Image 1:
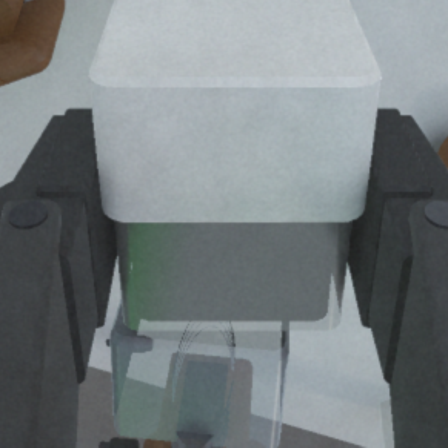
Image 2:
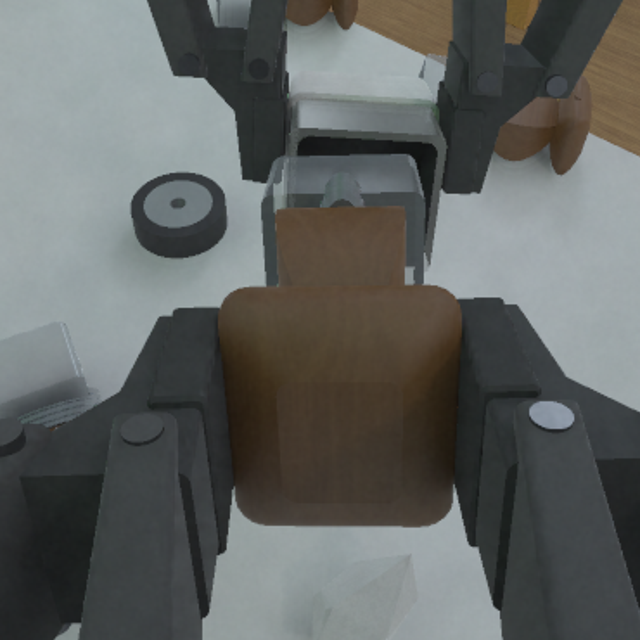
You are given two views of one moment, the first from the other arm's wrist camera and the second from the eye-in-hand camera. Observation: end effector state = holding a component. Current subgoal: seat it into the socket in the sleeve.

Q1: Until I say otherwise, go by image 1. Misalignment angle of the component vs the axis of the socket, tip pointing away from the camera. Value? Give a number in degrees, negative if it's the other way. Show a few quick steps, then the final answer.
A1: Tip at (207, 281)
30 mm back along its center line: (203, 394)
If it were straight, that would be at (208, 389)
The difference has a component of 4.7 px nearer to the camera
At about 4.37 px/mm, that's 4.7 / 4.37 = 1.1 mm
Its tail end leans asin(1.1 / 30) = 2° that way, so its tip points further from the camera
=> +2
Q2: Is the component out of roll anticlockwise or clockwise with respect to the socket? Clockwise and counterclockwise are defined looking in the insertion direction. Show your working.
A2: Across its tip, its midline runs from (130, 273) to (286, 288)
Matched to the socket, that would run from (128, 279) to (285, 283)
So it's rolled about 5° anticlockwise
=> anticlockwise
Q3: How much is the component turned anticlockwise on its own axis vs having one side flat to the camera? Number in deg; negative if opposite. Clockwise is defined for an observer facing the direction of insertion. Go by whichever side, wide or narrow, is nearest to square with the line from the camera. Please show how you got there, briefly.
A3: Across its tip, its midline runs from (130, 273) to (286, 288)
Square to the camera, that would run from (129, 278) to (285, 283)
So it's rolled about 5° anticlockwise
=> +5
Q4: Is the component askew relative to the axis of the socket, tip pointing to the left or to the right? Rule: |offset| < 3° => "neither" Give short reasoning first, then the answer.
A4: Tip at (207, 281)
30 mm back along its center line: (203, 394)
If it were straight, that would be at (208, 389)
The difference has a component of 5.2 px to the left
At about 4.93 px/mm, that's 5.2 / 4.93 = 1.1 mm
Its tail end leans asin(1.1 / 30) = 2° that way, so its tip points to the right
=> neither
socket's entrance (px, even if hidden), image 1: (230, 252)
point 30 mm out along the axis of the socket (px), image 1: (229, 366)
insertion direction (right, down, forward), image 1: [0.00, -0.89, -0.46]
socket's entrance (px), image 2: (362, 204)
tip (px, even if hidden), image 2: (344, 219)
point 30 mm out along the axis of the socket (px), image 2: (369, 266)
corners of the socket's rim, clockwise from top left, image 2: (297, 135), (439, 143), (422, 267), (291, 260)
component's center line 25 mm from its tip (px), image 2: (343, 269)
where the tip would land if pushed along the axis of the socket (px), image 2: (343, 205)
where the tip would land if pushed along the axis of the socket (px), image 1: (207, 249)
